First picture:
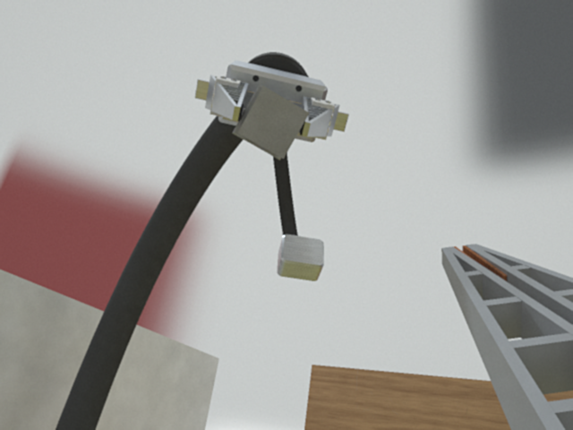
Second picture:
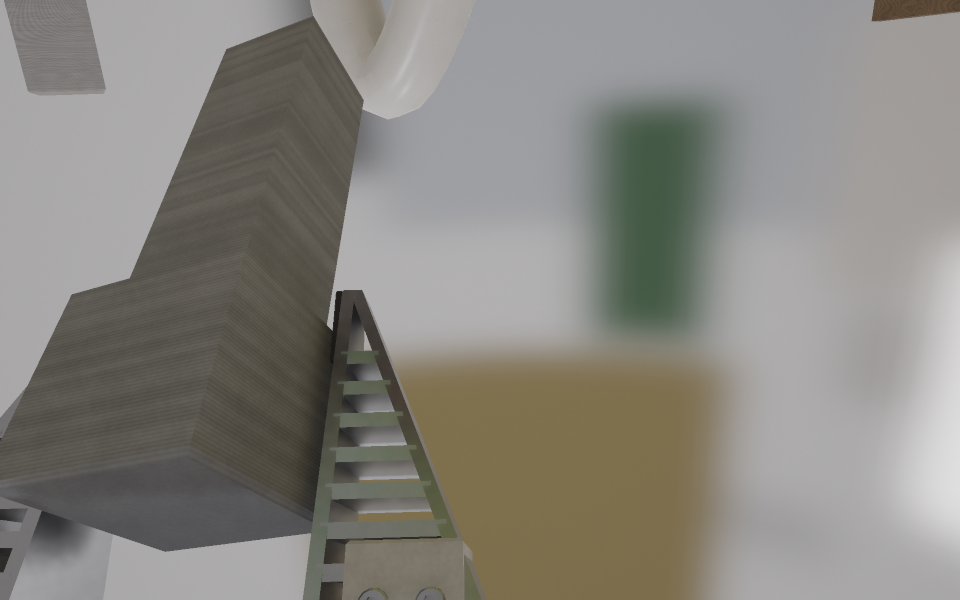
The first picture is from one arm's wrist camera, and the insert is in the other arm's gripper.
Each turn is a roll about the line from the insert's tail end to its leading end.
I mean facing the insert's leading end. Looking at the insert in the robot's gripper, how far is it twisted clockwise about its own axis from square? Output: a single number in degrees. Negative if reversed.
17
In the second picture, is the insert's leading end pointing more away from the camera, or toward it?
away
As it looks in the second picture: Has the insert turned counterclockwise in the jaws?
yes
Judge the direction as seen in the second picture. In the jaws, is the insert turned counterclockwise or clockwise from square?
counterclockwise
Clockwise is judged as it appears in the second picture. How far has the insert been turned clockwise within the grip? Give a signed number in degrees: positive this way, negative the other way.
-17
